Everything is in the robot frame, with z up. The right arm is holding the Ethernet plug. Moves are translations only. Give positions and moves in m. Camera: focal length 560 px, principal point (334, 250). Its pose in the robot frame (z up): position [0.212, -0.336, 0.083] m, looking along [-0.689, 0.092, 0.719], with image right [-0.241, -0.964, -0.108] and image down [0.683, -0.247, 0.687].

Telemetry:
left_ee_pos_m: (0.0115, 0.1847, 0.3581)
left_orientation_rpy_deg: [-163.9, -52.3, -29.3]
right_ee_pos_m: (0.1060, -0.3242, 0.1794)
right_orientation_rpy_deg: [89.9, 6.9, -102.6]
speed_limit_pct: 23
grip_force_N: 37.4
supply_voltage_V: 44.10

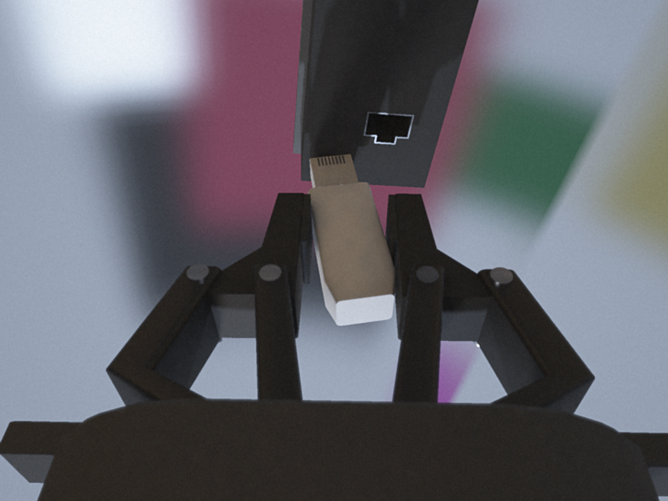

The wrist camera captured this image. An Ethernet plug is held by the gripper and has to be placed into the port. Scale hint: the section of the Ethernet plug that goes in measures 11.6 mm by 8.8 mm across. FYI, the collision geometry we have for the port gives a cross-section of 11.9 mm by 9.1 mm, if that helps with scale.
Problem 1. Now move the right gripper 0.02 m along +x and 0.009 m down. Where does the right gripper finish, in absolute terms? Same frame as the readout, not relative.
(0.1260, -0.3242, 0.1704)
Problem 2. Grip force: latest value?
37.4 N
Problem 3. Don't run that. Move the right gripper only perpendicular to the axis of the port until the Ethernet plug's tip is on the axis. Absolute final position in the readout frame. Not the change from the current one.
(0.1019, -0.3381, 0.1655)
